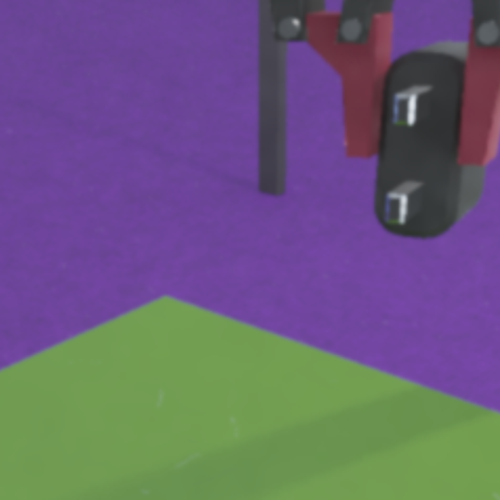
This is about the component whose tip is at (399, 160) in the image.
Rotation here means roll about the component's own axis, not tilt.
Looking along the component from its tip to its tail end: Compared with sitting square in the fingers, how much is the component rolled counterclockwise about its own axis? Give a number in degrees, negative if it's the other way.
-1
